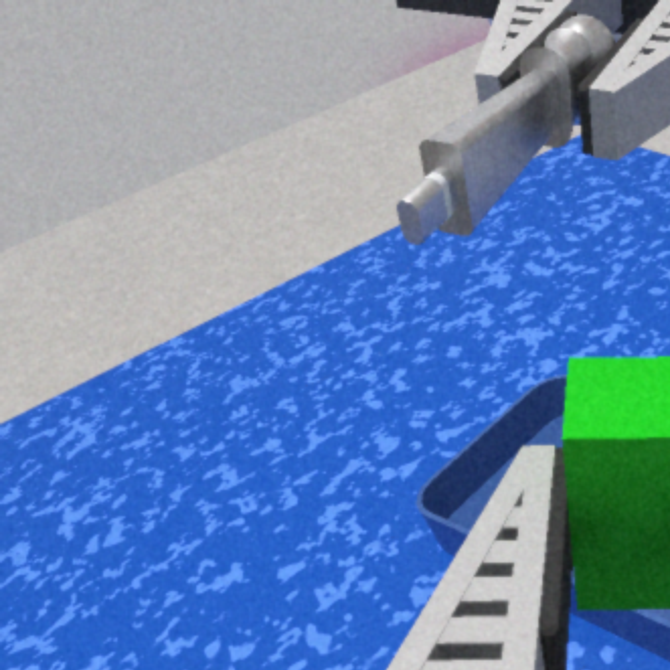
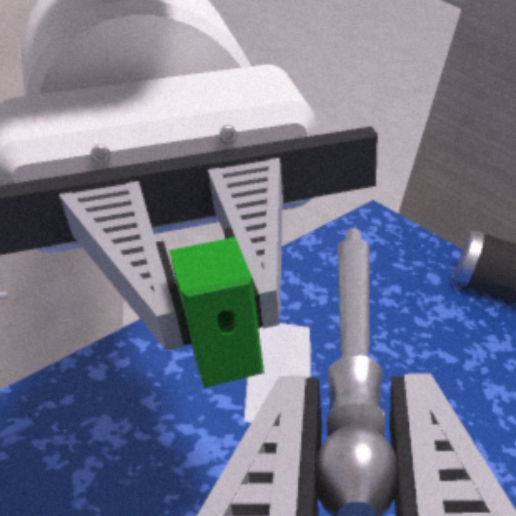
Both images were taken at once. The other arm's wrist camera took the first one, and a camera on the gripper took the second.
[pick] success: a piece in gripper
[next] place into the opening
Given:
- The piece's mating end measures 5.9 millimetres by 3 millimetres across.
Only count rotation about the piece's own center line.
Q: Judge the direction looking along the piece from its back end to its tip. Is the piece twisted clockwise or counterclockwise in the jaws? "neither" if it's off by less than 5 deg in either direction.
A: neither

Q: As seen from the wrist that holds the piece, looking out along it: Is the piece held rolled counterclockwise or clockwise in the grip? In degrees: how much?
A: 0 deg
